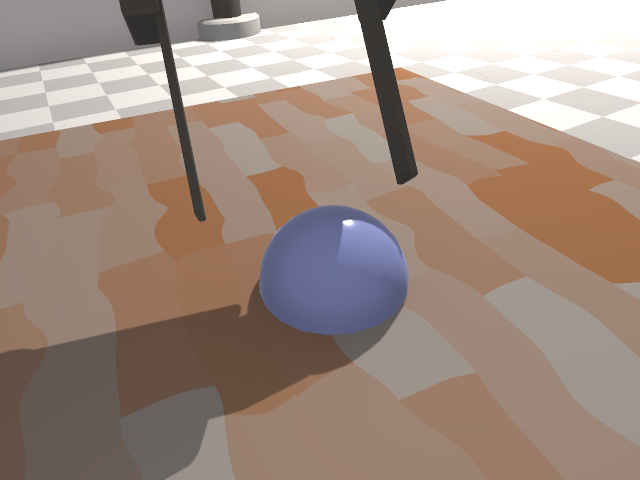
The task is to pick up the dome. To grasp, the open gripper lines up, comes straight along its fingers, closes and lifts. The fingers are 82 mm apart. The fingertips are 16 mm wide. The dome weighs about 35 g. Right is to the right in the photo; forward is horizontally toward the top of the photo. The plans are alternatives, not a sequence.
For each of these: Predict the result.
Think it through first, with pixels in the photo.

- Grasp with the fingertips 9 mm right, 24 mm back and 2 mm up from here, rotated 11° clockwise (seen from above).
Open fingertips: [215, 235] and [447, 216]
Their height above the table: 33 mm
Way in: clear.
The fingers overlap it by 3 mm from their tips.
They meet a corner or a slope.
That's too steep for friction to hold.
Answer: It slips out as the fingers close.

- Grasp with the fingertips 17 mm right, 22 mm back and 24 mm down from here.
Open fingertips: [251, 303] and [451, 258]
Their height above the table: 6 mm
Way in: clear.
The fingers overlap it by 32 mm from their tips.
Width at the pads: 58 mm
Once gripped, the pads press on it about 10° from head-on.
Weight: about 35 g
Center of mass: [332, 257]
The pads can hold that.
Answer: It's held firmly, and lifts cleanly.

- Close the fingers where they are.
Open fingertips: [205, 218] and [404, 181]
Their height above the table: 30 mm
Way in: clear.
Between the pads: nothing. They close 3 mm short of it.
Answer: The fingers miss it, and close on air.

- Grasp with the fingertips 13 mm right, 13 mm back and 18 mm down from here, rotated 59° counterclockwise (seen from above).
Open fingertips: [317, 327] and [361, 200]
Their height above the table: 13 mm
Way in: clear.
The fingers overlap it by 23 mm from their tips.
Width at the pads: 57 mm
Once gripped, the pads press on it about 15° from head-on.
Weight: about 35 g
Center of mass: [332, 257]
The pads can hold that.
Answer: It's held firmly, and lifts cleanly.
